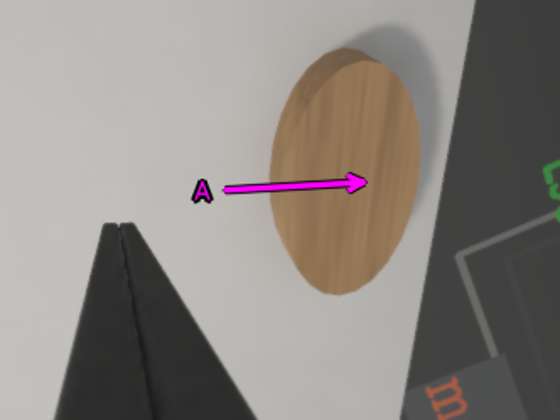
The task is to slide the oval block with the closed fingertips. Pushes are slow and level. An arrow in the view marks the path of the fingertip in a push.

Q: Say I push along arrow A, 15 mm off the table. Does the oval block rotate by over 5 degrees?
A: No
